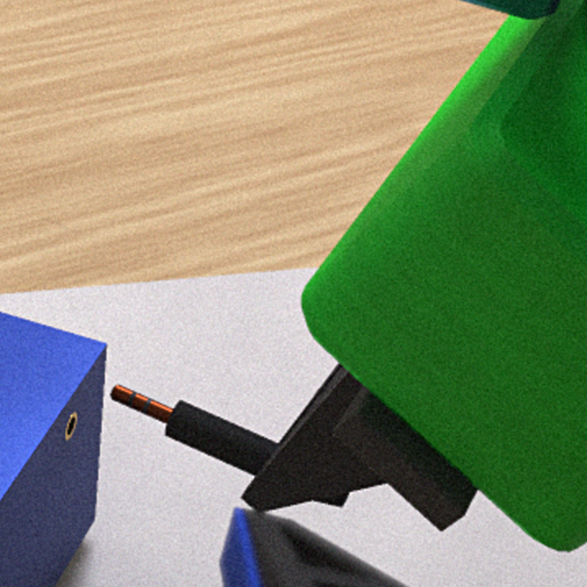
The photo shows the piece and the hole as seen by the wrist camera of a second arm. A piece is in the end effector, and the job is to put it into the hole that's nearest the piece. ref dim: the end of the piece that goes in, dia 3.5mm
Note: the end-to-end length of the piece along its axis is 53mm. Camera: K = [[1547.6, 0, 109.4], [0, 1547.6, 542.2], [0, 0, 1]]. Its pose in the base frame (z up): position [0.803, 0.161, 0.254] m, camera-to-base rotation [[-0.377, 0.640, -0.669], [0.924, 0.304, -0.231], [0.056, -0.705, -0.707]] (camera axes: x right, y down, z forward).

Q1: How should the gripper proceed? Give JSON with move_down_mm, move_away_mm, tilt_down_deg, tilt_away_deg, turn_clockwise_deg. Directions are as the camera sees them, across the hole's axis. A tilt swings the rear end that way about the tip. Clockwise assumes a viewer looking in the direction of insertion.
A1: {"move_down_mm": 9.4, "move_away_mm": -3.6, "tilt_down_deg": -7, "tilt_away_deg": 1, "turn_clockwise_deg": 0}
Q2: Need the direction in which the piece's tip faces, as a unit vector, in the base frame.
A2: [-0.09, -0.99, 0.08]
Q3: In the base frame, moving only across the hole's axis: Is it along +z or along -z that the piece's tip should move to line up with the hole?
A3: -z
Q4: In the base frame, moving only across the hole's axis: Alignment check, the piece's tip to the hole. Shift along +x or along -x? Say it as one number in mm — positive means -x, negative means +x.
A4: -8.9
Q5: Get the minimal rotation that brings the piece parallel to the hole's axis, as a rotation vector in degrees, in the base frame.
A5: [5, 0, 5]
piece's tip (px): (112, 390)
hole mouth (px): (71, 426)
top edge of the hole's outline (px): (73, 416)
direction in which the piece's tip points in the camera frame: [-0.88, -0.42, 0.23]
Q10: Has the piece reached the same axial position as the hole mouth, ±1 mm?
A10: no
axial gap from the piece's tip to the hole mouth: 5.3 mm
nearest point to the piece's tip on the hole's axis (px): (95, 433)
